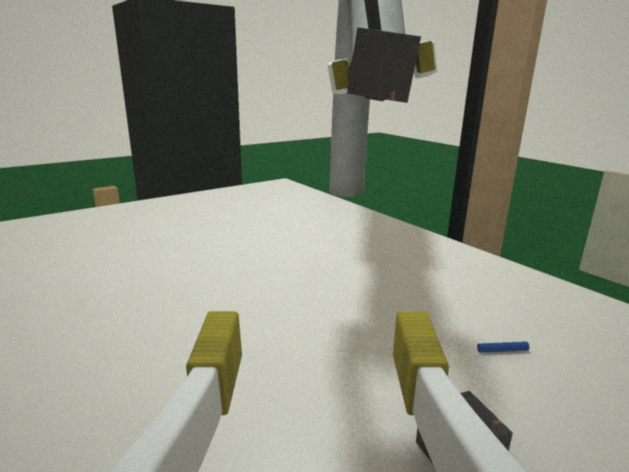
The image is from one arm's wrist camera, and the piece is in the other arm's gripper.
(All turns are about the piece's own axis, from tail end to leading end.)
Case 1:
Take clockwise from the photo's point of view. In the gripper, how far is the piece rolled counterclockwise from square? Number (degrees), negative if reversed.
-19.3
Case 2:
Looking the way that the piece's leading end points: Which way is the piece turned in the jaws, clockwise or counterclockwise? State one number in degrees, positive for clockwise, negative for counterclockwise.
-19.3
